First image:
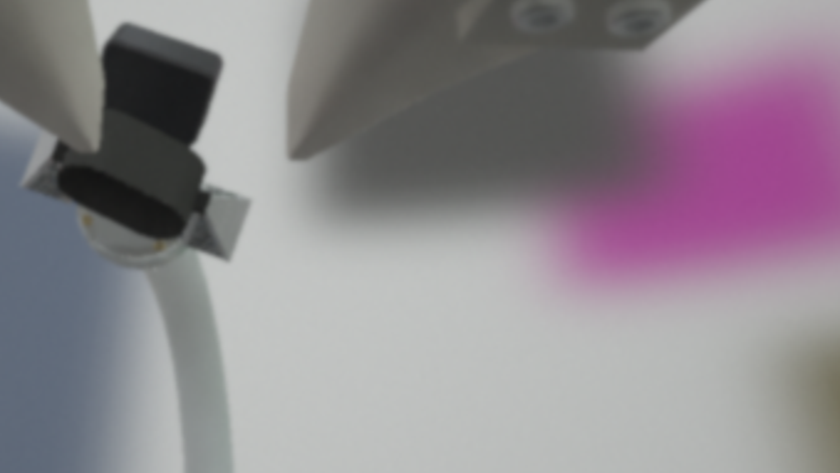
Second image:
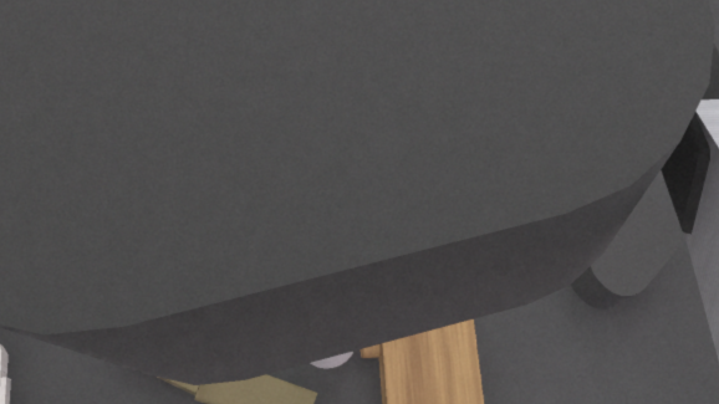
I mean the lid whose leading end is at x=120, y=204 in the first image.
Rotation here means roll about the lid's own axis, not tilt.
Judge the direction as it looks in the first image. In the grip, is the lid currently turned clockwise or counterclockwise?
clockwise
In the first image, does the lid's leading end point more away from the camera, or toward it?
toward
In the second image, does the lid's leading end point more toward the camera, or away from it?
away
